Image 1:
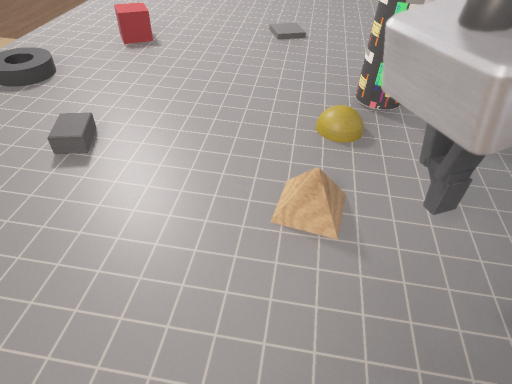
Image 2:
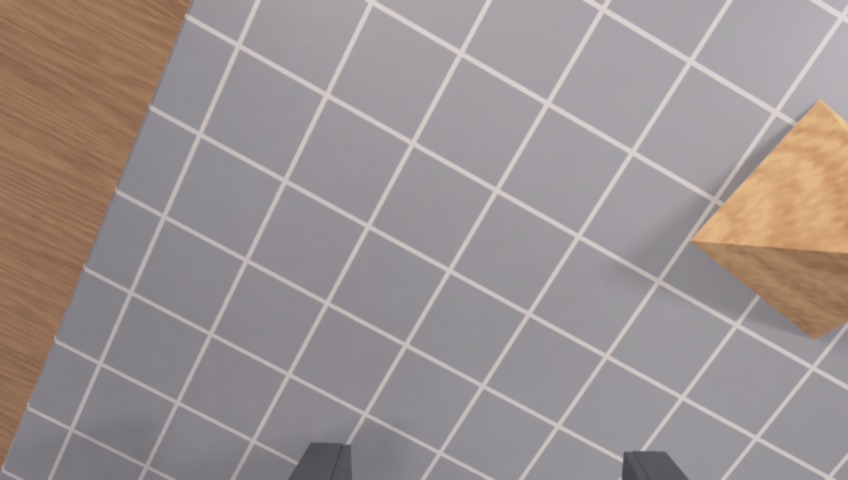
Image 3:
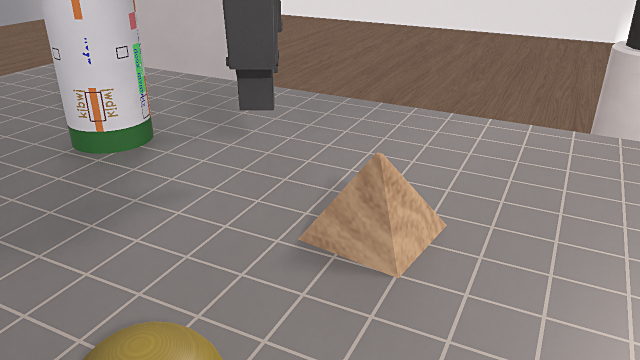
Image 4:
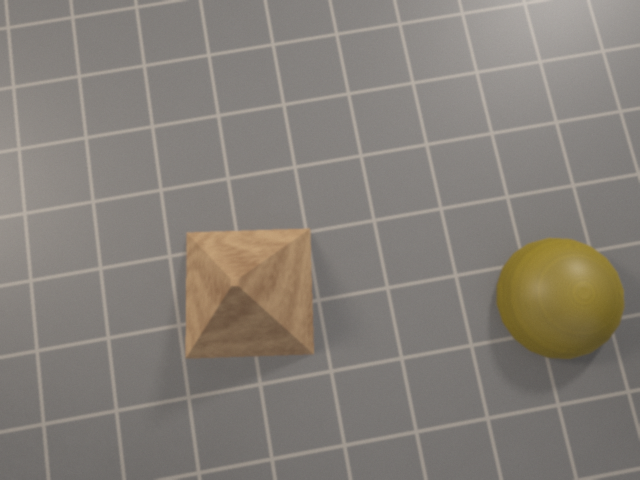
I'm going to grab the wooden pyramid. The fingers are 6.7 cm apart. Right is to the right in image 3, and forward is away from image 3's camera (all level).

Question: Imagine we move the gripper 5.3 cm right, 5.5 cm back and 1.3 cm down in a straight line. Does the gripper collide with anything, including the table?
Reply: Yes
